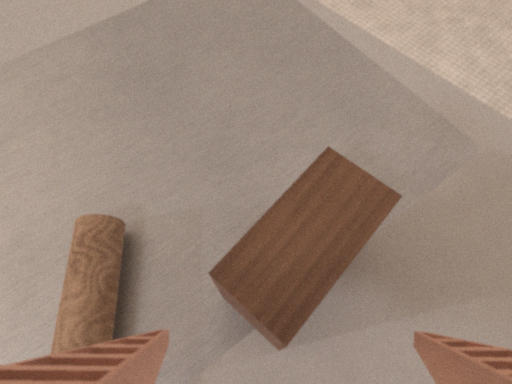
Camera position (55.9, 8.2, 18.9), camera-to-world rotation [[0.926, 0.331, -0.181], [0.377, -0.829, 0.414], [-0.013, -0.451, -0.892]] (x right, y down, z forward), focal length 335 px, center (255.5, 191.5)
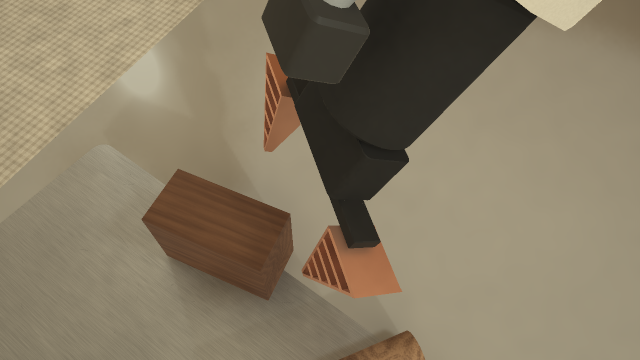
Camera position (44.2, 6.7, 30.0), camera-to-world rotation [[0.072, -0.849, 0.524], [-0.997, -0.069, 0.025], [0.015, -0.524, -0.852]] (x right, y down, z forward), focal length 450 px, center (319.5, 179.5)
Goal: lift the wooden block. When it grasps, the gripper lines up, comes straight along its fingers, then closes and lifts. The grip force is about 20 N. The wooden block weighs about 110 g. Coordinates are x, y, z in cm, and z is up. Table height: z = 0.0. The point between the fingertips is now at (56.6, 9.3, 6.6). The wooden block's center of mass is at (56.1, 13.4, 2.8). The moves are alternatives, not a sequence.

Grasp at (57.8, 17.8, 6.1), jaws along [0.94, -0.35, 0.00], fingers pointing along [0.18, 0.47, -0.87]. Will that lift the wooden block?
No.

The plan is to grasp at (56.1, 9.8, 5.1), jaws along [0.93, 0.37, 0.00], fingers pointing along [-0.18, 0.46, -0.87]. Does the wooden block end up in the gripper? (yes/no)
no

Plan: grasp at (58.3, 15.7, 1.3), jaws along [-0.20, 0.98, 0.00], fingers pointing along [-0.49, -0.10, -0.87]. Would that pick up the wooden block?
No.

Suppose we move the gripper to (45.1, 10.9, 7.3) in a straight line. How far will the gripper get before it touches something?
All the way

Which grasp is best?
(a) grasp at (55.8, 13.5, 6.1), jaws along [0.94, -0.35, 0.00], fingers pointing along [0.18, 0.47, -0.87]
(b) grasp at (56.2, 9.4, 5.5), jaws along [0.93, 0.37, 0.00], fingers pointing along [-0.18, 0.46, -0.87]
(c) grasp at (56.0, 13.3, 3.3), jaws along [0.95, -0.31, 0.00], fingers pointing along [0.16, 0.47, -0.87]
(c)

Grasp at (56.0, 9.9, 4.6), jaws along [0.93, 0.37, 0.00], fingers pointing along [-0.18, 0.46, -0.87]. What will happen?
It slips out as the fingers close.

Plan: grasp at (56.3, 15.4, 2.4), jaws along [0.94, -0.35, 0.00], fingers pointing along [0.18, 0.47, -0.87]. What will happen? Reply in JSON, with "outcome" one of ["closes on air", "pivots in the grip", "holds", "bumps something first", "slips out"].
{"outcome": "holds"}

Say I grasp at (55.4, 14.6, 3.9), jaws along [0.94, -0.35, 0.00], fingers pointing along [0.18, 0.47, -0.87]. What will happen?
It's held firmly, and lifts cleanly.

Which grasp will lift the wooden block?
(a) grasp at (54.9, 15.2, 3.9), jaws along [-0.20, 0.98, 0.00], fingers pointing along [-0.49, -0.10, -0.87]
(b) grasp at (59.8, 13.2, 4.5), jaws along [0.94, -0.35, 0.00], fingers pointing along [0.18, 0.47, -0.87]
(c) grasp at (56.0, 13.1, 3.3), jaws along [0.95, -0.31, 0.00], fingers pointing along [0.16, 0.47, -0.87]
(c)

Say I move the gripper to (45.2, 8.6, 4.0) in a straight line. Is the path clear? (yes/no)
no
